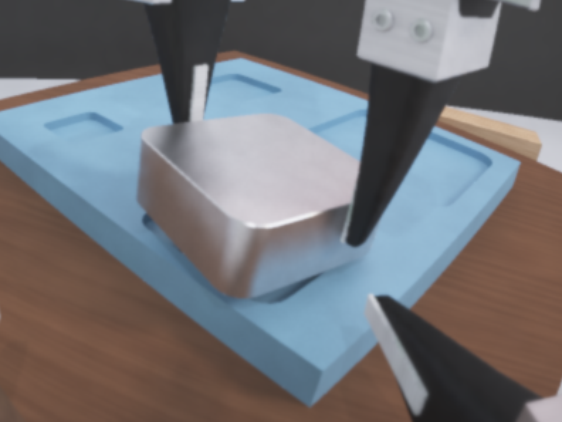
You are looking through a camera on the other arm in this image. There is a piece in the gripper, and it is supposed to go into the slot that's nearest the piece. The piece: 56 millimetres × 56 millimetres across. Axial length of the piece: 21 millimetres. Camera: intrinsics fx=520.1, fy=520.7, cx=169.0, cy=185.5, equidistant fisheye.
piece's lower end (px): (253,221)
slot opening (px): (257,226)
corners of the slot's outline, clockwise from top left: (131,217), (249,169), (376,233), (268,312)
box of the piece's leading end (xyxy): [127, 165, 380, 306]
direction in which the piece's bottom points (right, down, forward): [-0.10, 0.87, 0.49]
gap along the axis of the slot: 6.9 mm
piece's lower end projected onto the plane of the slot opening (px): (250,240)
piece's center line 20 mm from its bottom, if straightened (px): (261,160)

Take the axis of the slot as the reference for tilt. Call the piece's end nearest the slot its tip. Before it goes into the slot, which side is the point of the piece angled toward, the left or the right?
It's angled toward the left.

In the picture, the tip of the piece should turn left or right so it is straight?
right

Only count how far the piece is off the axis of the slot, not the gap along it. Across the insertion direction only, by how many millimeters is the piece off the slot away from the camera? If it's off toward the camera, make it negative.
-8.4 mm

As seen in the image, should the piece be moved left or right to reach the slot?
Right

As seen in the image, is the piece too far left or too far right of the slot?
Too far left

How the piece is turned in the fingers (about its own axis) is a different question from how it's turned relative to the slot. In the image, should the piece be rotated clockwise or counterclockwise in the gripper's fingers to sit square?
counterclockwise

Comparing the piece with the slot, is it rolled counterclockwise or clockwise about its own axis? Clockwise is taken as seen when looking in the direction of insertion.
clockwise

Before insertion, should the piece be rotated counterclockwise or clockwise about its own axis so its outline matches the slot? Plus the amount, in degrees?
counterclockwise, 11°
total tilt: 4°
